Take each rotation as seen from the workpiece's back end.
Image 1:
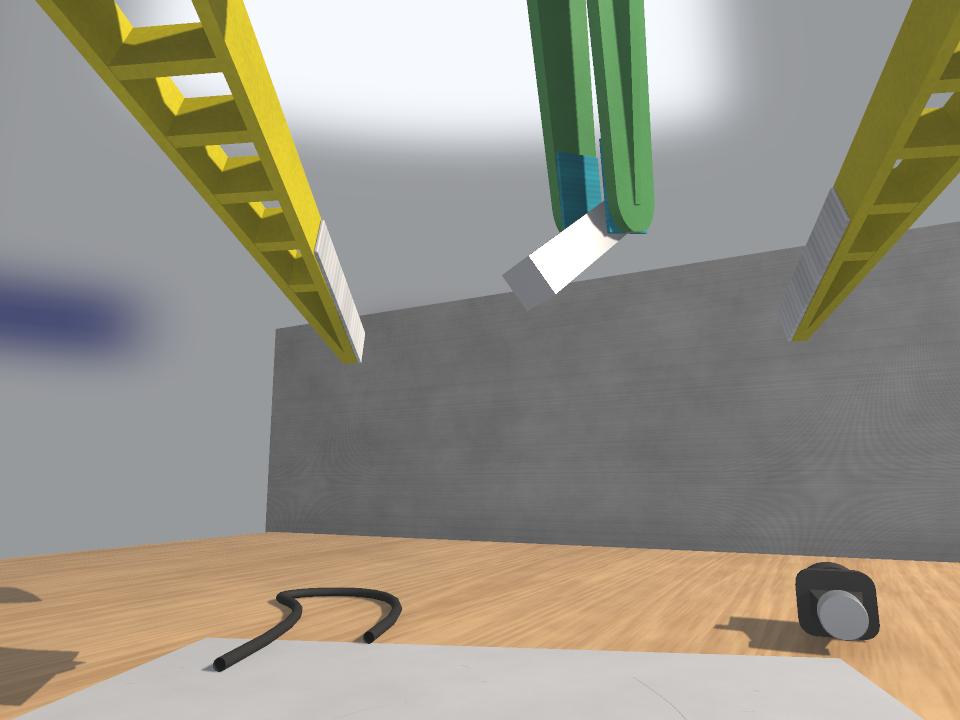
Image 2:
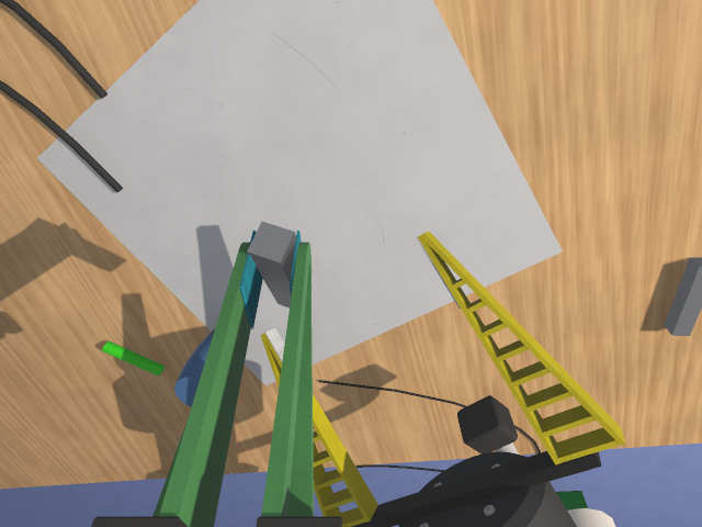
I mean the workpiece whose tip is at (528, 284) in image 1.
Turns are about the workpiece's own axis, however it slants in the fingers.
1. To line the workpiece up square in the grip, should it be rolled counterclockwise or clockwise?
Counterclockwise
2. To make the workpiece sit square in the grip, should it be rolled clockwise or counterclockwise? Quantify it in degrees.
Counterclockwise, 20°
